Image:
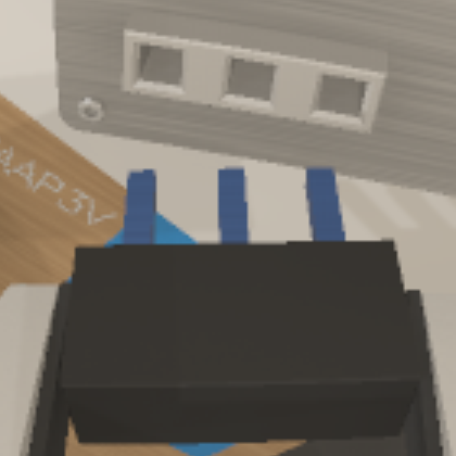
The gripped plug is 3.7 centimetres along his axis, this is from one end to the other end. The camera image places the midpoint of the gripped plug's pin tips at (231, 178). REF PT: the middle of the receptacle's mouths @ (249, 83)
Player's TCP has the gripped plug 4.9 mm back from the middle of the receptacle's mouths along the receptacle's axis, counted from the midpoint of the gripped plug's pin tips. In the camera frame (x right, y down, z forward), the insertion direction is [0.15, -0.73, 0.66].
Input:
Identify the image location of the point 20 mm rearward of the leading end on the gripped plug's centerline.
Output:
(236, 294)
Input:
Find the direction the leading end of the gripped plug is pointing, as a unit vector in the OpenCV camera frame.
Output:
[-0.03, -0.75, 0.66]
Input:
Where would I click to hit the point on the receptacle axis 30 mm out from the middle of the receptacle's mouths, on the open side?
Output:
(210, 254)
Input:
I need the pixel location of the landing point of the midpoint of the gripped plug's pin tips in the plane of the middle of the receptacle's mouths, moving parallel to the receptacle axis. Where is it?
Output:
(236, 154)
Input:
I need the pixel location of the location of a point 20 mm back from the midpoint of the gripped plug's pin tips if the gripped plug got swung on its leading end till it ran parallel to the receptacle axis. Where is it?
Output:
(205, 291)
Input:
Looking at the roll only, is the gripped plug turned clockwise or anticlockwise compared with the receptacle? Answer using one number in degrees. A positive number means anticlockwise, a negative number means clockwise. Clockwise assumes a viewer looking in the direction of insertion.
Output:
5
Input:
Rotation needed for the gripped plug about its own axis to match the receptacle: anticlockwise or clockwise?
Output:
clockwise
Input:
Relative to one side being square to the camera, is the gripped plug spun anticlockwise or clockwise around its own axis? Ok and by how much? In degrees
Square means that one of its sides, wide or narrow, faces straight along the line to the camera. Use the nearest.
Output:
2 degrees clockwise
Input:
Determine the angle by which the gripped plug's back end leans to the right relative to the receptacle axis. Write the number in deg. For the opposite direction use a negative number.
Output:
10
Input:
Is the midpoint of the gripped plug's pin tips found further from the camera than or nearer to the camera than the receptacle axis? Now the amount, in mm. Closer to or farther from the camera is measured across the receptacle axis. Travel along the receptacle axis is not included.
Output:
13 mm further
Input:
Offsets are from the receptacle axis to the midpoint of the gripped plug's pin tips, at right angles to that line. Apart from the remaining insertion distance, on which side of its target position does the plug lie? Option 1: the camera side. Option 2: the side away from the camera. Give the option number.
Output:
2
